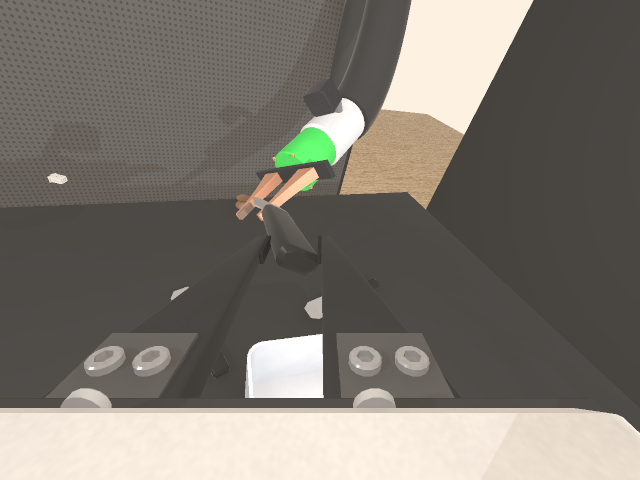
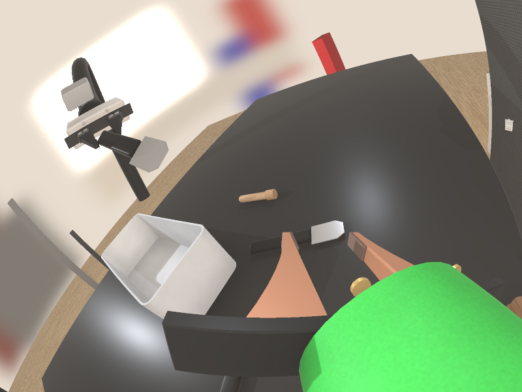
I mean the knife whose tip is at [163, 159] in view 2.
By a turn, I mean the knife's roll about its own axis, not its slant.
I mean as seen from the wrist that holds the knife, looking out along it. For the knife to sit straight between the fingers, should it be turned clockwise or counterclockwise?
counterclockwise

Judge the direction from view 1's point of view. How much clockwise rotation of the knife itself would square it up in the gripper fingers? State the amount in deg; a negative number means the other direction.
-27.7

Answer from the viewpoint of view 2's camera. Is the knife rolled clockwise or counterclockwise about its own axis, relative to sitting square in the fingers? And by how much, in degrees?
counterclockwise, 27.7 degrees

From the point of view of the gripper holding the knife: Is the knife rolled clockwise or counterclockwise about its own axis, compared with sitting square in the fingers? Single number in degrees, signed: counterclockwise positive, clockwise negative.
-27.7
